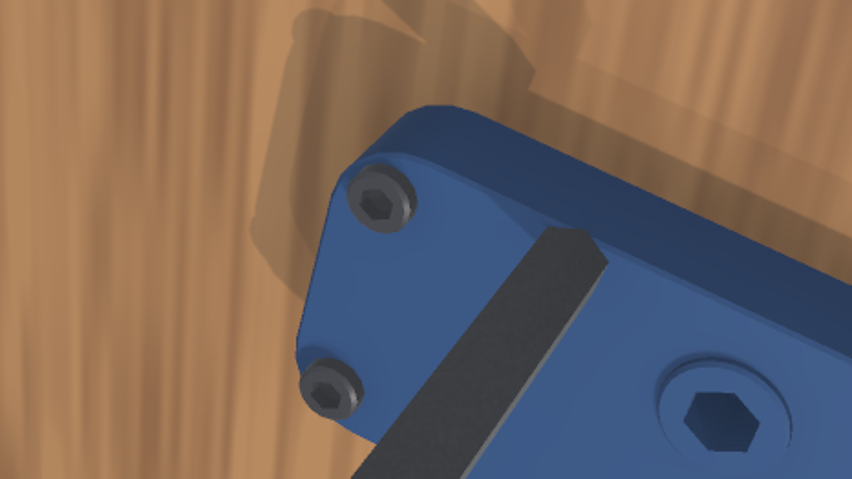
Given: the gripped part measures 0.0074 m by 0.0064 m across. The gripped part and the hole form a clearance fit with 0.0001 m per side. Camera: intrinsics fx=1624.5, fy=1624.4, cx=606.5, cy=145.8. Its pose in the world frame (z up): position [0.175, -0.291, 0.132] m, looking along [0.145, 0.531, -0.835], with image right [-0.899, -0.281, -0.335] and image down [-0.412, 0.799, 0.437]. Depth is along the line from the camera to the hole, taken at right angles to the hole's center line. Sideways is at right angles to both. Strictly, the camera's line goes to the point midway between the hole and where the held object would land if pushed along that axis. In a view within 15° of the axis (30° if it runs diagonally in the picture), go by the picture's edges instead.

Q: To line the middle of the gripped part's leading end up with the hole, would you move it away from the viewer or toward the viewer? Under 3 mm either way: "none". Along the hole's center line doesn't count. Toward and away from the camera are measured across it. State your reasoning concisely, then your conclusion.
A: Leading end at (572, 256), hole at (721, 422)
Gap along the axis ≈ 1.5 mm
Pushed straight in, it lands at (578, 248)
Its miss has a component of 76.5 px toward the viewer
Scale that way ≈ 8.52 px/mm
Offset = 76.5 / 8.52 = 9.0 mm
Answer: Away
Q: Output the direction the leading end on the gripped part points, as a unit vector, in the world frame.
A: [-0.01, 0.01, -1.00]
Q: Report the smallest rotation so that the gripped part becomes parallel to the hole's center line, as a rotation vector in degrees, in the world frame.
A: [0, 0, 0]
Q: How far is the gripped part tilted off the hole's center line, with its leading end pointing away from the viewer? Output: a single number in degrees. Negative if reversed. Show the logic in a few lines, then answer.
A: Leading end at (572, 256)
30 mm back along its center line: (430, 450)
If it were straight, that would be at (432, 452)
The difference has a component of 1.5 px toward the viewer
At about 9.55 px/mm, that's 1.5 / 9.55 = 0.2 mm
Its back end leans asin(0.2 / 30) = 0° that way
Answer: 0
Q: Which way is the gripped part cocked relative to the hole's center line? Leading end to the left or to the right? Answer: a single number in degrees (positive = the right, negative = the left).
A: 0
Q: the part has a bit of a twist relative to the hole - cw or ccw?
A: cw
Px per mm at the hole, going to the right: 10.8
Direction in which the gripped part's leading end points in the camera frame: [0.34, -0.43, 0.84]
